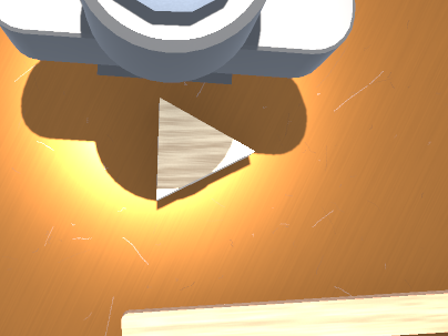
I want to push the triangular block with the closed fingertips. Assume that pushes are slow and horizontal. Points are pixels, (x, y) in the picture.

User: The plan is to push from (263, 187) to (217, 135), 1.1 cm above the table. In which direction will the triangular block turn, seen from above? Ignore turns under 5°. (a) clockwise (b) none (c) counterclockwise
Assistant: c
